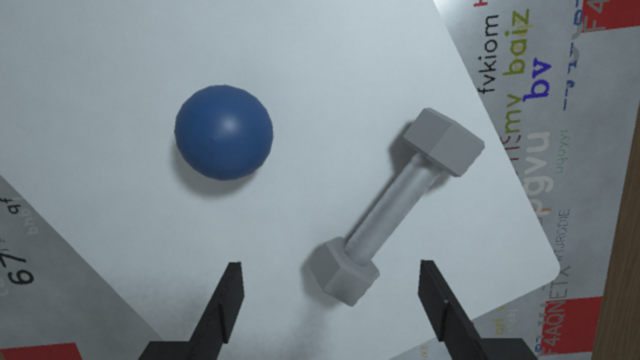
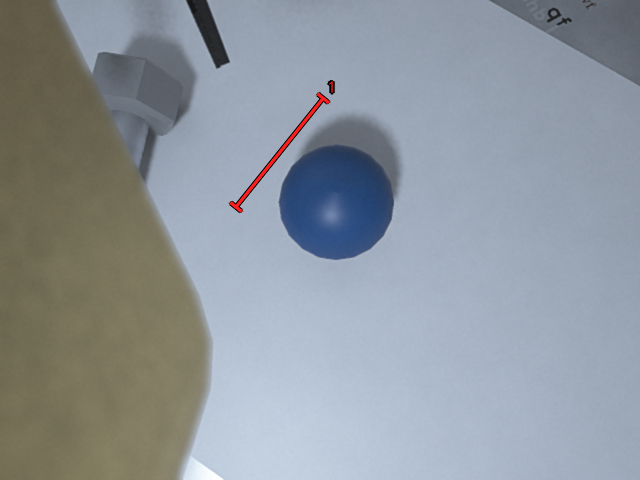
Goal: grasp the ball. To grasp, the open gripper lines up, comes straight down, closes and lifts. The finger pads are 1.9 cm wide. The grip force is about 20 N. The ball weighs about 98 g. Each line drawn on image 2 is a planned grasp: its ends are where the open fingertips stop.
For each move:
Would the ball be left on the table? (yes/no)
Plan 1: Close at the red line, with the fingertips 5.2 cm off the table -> yes
